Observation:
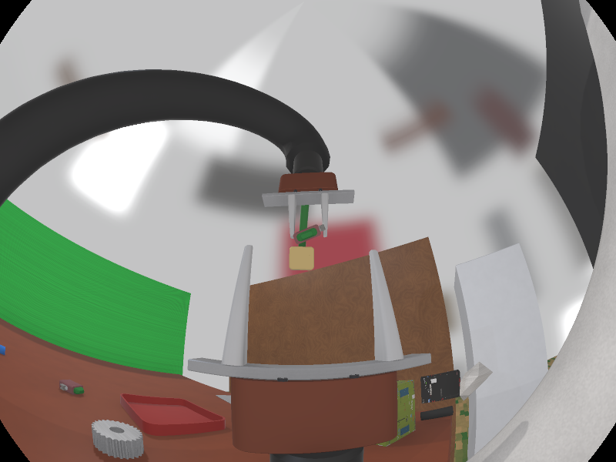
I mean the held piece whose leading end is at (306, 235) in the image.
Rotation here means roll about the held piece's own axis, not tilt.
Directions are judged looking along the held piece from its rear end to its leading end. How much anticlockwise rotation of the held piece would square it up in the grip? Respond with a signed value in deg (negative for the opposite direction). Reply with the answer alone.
19.9

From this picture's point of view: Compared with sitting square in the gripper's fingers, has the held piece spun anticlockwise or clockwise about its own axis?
Anticlockwise
